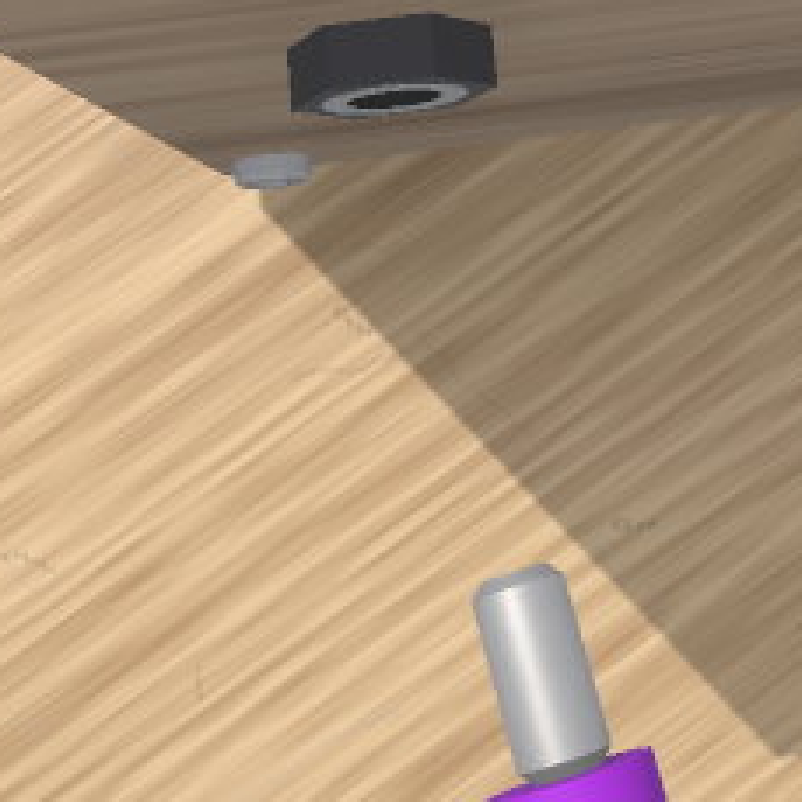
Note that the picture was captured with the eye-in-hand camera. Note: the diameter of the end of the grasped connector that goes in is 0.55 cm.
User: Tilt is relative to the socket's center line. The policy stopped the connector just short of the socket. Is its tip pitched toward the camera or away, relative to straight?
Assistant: Its tip is pitched away from the camera.
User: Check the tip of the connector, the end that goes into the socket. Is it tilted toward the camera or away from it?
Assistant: Away from it
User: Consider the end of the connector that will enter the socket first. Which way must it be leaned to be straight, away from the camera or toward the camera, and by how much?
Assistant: Toward the camera, 7°
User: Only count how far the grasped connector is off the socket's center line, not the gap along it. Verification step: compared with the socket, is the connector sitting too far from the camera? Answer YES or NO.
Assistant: NO
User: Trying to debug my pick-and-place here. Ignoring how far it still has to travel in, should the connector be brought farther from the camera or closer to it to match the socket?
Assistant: Farther
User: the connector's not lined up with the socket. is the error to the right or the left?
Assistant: to the right
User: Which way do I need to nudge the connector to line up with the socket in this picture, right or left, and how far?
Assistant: Left, 4.3 mm
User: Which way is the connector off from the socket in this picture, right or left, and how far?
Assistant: Right, 4.3 mm
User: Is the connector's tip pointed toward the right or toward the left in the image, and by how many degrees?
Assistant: Toward the left, 10°
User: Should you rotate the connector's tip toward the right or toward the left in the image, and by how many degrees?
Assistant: Toward the right, 10°
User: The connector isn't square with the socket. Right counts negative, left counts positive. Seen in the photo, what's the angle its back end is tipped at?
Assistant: -10°
